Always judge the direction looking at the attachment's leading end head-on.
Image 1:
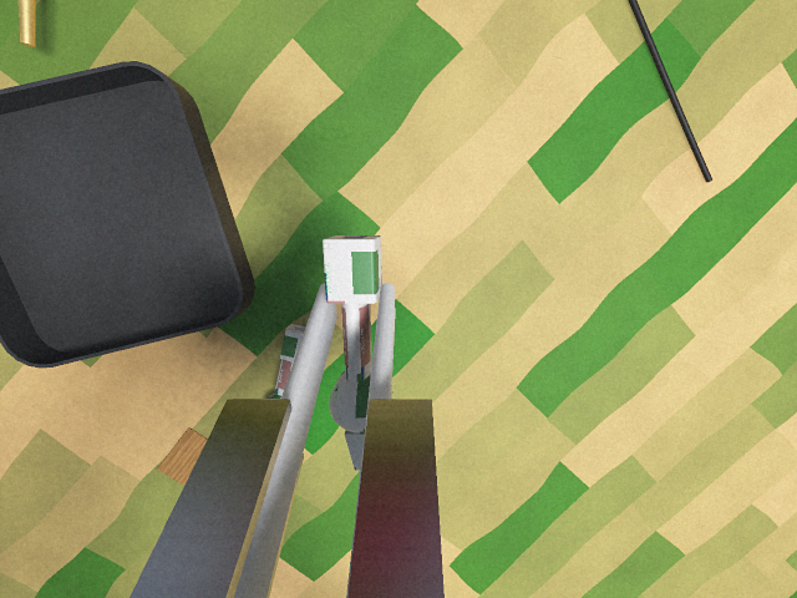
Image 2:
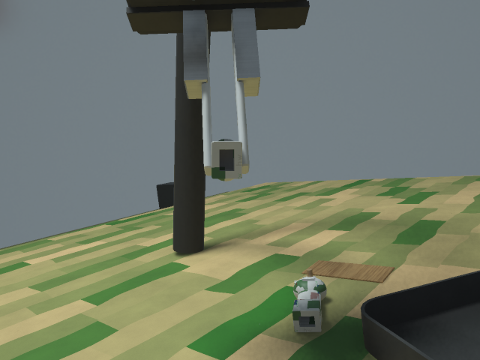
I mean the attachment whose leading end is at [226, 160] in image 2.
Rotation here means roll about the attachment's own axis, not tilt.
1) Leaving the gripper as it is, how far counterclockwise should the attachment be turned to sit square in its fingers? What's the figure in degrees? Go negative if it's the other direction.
+2
